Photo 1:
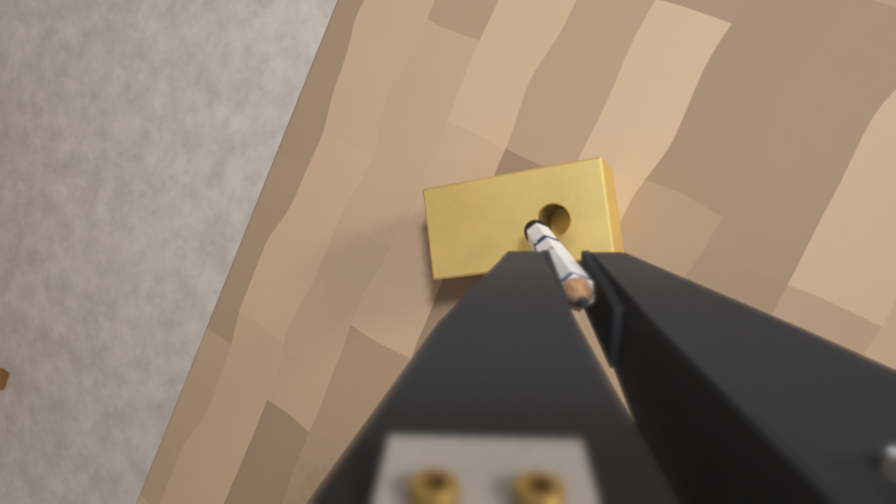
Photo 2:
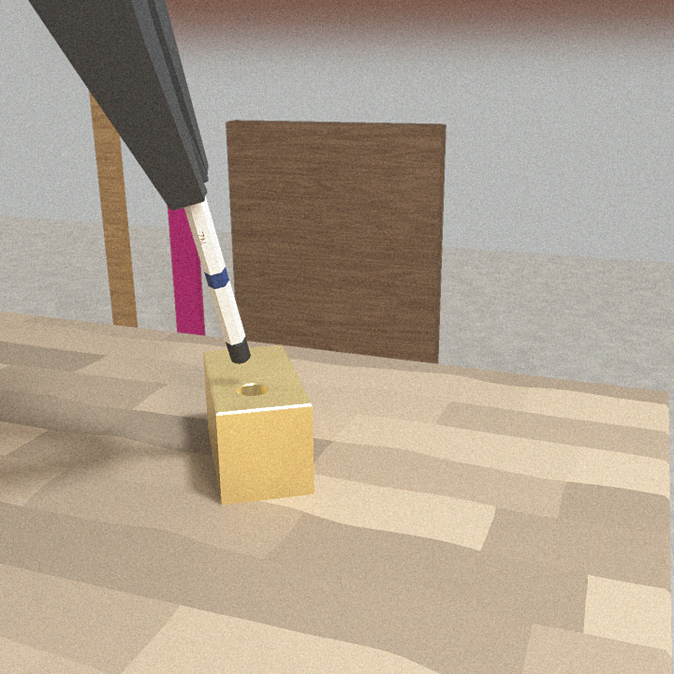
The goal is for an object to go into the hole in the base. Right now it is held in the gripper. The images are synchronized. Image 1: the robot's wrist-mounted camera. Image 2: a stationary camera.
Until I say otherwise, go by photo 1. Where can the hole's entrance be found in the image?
(553, 220)
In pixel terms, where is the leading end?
(535, 230)
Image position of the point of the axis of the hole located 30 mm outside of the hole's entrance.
(537, 215)
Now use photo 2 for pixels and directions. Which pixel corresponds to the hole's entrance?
(252, 389)
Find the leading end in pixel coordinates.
(241, 358)
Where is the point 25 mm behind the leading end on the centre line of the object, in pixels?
(227, 312)
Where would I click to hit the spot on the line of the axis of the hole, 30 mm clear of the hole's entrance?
(249, 323)
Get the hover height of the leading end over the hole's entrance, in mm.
12.6
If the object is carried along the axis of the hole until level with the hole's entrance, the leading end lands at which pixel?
(242, 385)
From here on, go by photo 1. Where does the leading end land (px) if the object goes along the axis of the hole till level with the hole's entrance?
(542, 231)
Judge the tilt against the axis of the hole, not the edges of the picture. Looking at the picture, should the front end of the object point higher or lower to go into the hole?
lower
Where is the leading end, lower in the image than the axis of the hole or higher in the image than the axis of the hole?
lower
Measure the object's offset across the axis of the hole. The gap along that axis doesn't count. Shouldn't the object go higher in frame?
Yes
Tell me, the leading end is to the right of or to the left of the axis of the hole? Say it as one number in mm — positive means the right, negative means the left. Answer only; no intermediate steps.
-4.6
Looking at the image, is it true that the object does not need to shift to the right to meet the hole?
No
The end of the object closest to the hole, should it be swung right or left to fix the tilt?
It should be swung right.
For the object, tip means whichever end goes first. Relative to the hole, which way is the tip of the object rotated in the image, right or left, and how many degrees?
Left, 18 degrees
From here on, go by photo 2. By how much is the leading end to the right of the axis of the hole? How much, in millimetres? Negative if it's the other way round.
-4.4
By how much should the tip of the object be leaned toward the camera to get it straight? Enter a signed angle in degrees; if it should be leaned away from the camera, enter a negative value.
18°
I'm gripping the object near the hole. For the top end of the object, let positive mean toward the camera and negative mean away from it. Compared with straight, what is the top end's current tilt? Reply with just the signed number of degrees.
18
